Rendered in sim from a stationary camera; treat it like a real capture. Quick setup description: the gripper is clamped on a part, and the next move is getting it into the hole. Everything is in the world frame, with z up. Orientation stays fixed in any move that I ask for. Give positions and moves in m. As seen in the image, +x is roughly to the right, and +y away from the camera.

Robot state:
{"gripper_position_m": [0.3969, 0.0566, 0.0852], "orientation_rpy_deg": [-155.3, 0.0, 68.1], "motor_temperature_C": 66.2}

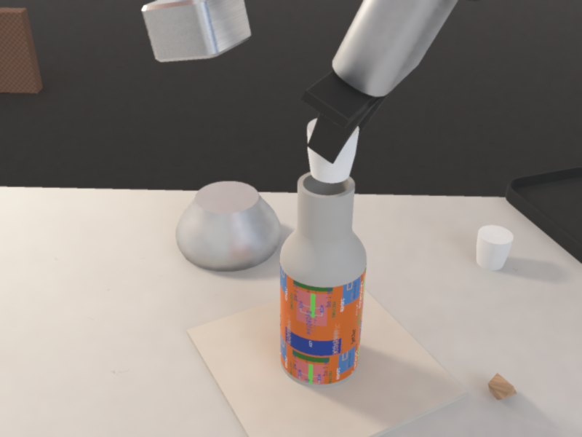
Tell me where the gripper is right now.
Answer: [0.3969, 0.0566, 0.0852]
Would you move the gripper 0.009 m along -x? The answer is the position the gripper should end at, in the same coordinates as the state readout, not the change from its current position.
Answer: [0.3879, 0.0566, 0.0852]
